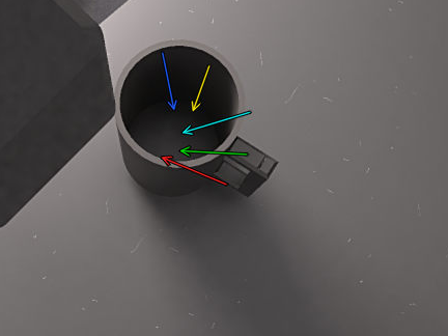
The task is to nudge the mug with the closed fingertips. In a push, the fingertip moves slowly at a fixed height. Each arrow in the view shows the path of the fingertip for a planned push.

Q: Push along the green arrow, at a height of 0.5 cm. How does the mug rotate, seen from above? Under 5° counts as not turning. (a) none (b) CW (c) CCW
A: a
